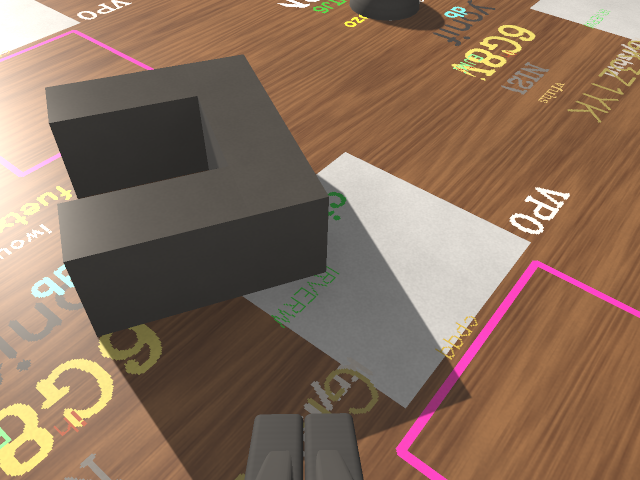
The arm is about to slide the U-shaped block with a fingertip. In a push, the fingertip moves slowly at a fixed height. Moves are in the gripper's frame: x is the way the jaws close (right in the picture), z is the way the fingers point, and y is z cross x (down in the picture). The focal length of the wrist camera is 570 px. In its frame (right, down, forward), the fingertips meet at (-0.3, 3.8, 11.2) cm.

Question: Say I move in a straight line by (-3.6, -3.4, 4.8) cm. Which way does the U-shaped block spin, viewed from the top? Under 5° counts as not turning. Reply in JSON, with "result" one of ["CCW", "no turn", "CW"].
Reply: {"result": "CW"}

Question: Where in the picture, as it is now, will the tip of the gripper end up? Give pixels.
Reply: (168, 227)

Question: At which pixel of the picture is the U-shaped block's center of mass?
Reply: (196, 172)

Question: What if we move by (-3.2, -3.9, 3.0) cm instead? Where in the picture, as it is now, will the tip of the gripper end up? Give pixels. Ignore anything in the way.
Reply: (166, 216)

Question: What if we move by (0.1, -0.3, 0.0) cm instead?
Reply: (309, 419)

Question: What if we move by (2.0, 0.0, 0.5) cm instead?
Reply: (402, 420)

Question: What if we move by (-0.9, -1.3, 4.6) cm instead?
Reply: (268, 303)
